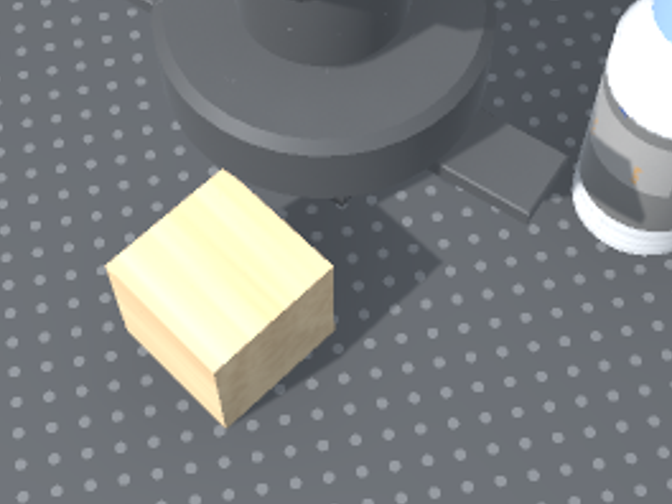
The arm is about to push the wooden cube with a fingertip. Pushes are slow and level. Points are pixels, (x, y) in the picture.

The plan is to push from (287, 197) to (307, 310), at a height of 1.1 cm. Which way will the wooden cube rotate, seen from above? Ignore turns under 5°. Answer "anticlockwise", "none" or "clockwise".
clockwise
